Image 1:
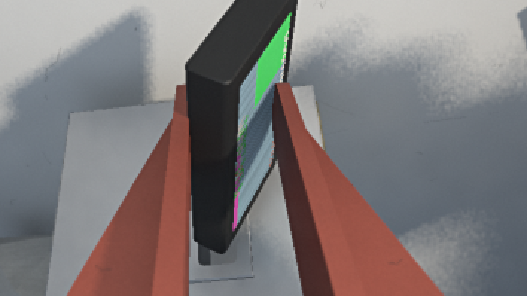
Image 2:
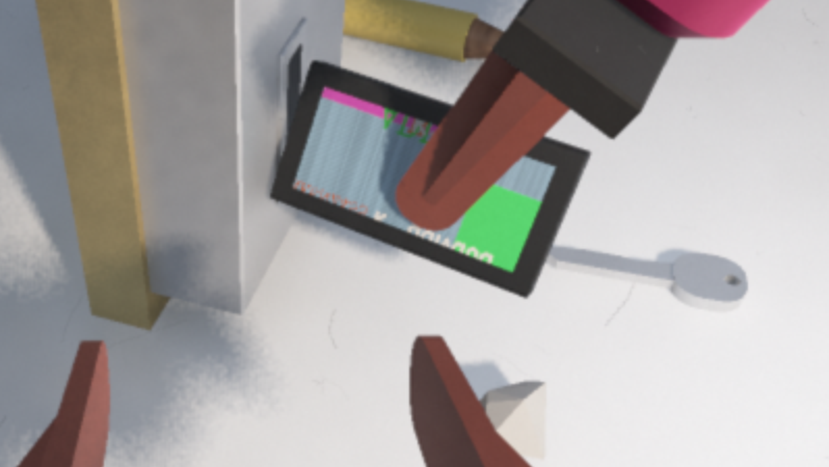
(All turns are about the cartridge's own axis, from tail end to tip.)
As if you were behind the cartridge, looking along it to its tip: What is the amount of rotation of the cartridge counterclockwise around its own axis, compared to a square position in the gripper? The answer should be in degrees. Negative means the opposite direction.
-29
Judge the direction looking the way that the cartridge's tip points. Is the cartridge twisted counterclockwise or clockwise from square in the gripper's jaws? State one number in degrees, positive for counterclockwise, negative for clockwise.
-29
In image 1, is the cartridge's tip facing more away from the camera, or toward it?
Away
